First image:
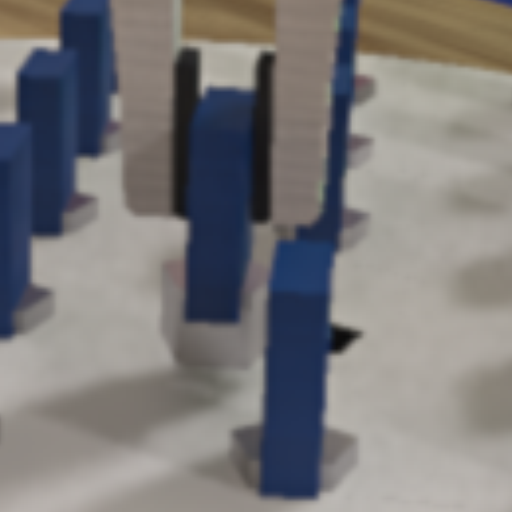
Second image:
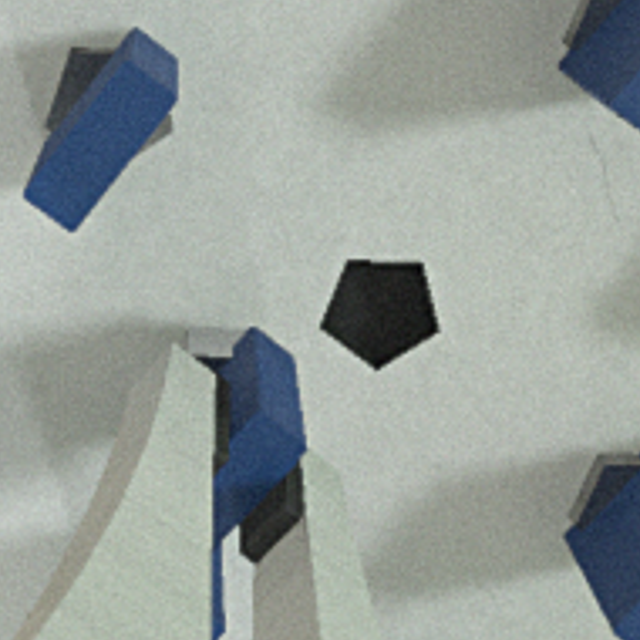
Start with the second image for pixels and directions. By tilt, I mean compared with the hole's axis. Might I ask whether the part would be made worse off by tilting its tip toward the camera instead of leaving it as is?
Yes
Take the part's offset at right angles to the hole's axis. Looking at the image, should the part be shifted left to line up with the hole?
No
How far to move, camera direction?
2.2 mm toward the camera.
